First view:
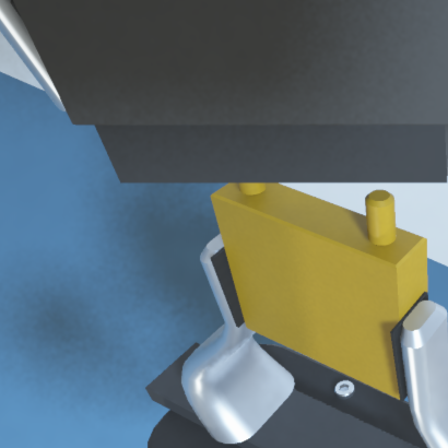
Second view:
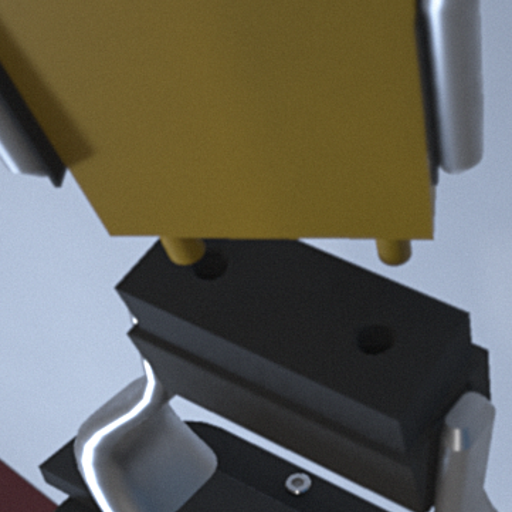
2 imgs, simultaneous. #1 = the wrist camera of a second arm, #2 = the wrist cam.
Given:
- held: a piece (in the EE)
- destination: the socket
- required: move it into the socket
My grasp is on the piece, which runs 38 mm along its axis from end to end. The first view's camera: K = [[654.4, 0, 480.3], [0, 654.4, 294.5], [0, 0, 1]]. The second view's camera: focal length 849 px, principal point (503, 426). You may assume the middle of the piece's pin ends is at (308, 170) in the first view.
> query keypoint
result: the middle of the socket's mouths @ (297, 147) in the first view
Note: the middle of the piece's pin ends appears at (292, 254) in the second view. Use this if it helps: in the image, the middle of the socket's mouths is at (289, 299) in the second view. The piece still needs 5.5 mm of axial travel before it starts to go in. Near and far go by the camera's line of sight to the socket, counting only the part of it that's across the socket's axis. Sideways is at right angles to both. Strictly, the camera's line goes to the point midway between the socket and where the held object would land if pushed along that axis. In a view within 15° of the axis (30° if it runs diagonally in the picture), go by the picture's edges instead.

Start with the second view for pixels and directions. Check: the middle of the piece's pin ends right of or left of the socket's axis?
right

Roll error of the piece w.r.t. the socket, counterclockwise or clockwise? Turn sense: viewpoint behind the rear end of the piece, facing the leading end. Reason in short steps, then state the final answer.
Across its leading end, its midline runs from (171, 253) to (412, 255)
Matched to the socket, that would run from (194, 209) to (395, 302)
So it's rolled about 28° counterclockwise
Answer: counterclockwise

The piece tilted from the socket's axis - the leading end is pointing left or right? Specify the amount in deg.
left, 1°
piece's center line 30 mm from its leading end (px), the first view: (330, 317)
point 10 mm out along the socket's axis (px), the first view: (310, 207)
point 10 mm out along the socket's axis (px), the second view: (268, 246)
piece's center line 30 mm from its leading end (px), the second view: (221, 40)
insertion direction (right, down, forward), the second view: [0.01, 0.47, 0.88]
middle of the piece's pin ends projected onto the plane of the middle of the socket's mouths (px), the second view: (302, 283)
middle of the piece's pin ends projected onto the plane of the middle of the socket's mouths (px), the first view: (301, 136)

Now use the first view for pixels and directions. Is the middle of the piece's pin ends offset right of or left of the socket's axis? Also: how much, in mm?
right, 0.9 mm

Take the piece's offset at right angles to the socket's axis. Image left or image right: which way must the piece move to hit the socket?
Image left

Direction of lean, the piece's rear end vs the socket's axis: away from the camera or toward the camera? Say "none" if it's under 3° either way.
none
